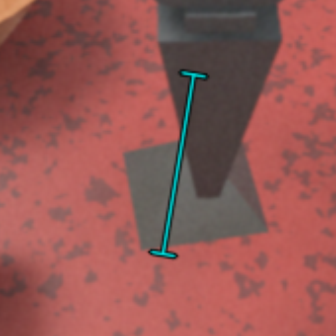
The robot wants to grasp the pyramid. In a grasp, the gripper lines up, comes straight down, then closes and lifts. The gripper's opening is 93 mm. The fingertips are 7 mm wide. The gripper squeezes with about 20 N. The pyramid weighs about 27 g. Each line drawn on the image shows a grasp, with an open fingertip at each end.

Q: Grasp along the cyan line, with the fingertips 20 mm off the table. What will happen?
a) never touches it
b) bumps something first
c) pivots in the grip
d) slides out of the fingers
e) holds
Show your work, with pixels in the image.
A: Open fingertips: (163, 254) and (193, 74)
Way in: clear.
The fingers overlap it by 10 mm from their tips.
They meet a corner or a slope.
That's too steep for friction to hold.
Answer: d
